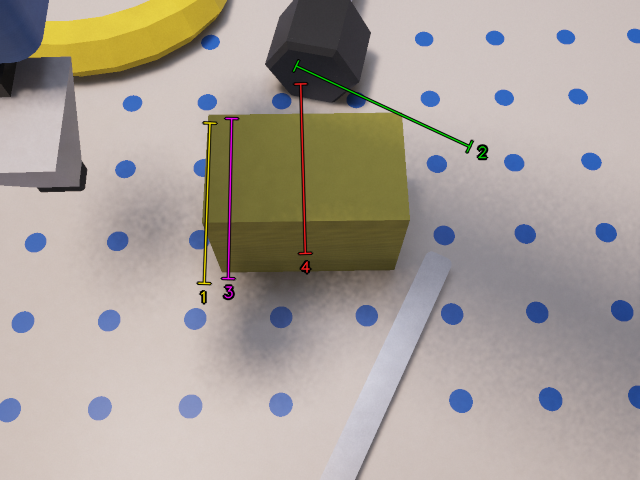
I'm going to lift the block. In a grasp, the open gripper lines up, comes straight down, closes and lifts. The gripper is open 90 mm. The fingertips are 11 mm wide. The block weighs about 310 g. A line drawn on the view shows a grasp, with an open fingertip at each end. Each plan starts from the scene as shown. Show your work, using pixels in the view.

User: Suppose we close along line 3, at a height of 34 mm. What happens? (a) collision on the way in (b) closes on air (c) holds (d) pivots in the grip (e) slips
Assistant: Open fingertips: (231, 118) and (228, 278)
Way in: clear.
The fingers overlap it by 31 mm from their tips.
Width at the pads: 56 mm
Once gripped, the pads press on it head-on.
Weight: about 310 g
Center of mass: (306, 197), 39 mm horizontally from the middle of where it's gripped
The pads can hold that.
Answer: c

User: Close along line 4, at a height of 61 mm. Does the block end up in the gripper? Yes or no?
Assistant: Open fingertips: (300, 83) and (305, 253)
Way in: clear.
The fingers overlap it by 4 mm from their tips.
Width at the pads: 56 mm
Once gripped, the pads press on it head-on.
Weight: about 310 g
Center of mass: (306, 197), 2 mm horizontally from the middle of where it's gripped
The pads can hold that.
Answer: Yes

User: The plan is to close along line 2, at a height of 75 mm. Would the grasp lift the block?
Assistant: Open fingertips: (296, 65) and (469, 146)
Way in: clear.
Between the pads: nothing. They close 10 mm short of it.
Answer: No
